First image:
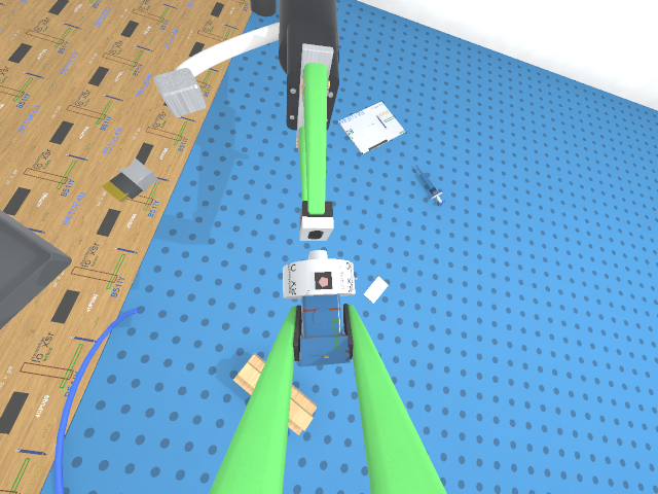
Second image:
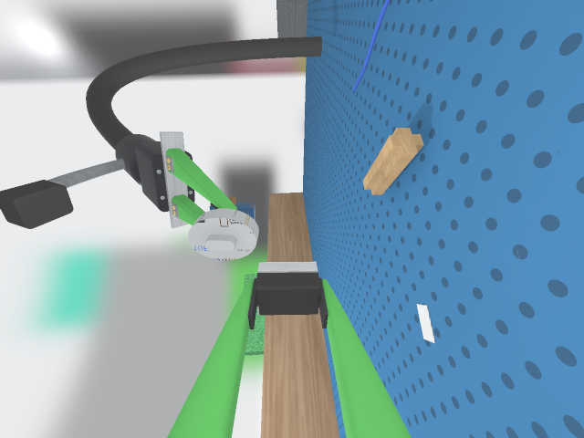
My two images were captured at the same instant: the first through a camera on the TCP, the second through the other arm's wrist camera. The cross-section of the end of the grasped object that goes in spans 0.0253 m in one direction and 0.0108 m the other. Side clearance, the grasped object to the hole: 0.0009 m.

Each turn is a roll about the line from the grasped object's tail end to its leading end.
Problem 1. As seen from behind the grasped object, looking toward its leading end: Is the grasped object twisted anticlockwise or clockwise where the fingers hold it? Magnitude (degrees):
5.7° clockwise
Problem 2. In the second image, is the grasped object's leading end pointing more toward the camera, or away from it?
Toward
